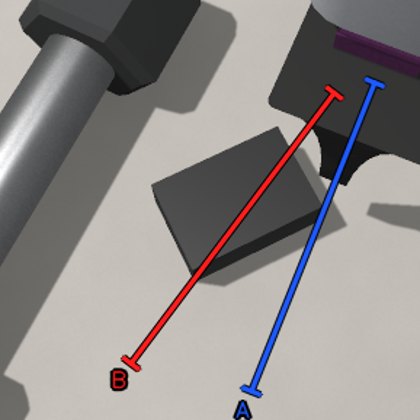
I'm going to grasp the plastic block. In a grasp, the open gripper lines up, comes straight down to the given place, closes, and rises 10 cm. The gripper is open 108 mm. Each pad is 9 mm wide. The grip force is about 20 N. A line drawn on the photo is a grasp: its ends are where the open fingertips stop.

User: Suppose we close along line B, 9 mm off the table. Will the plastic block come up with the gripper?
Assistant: Yes.
